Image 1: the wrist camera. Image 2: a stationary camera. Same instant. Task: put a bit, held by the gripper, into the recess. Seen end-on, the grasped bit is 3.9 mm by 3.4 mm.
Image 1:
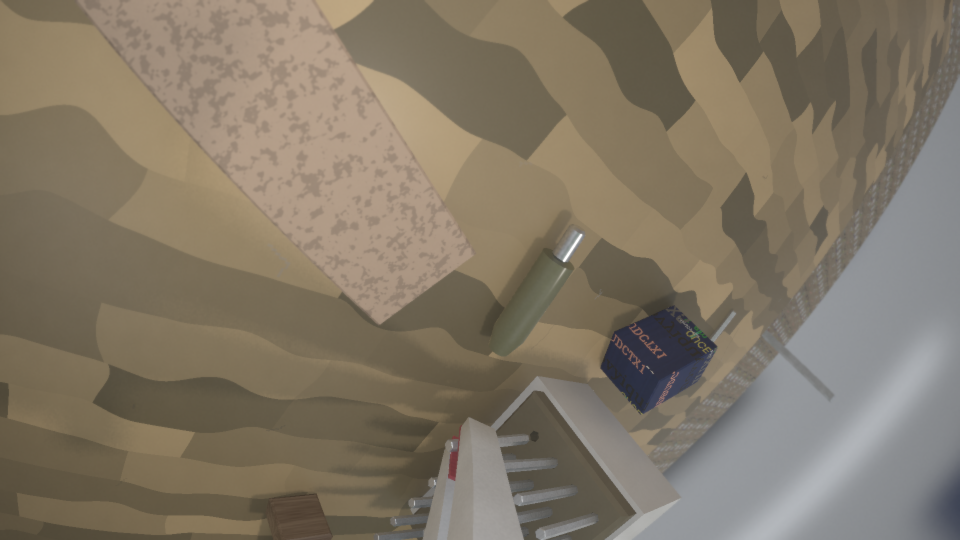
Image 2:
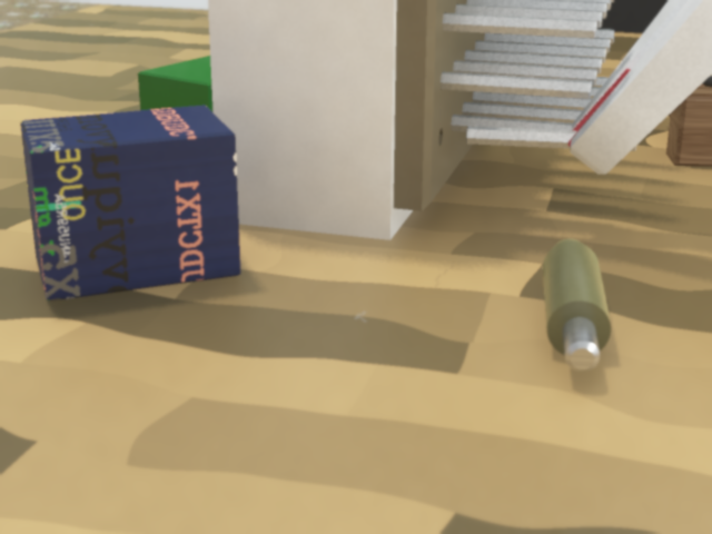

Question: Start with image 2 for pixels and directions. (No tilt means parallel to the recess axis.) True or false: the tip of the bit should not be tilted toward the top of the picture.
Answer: False
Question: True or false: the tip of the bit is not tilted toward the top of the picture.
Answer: True
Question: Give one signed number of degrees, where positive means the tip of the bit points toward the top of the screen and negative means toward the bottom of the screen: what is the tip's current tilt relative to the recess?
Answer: -2
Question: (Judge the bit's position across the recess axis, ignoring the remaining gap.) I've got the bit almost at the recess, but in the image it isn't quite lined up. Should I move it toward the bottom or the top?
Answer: bottom
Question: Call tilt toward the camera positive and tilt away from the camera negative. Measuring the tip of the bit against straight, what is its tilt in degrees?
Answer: +5°
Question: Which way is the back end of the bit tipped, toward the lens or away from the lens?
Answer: Away from the lens
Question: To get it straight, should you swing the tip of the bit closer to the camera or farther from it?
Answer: farther
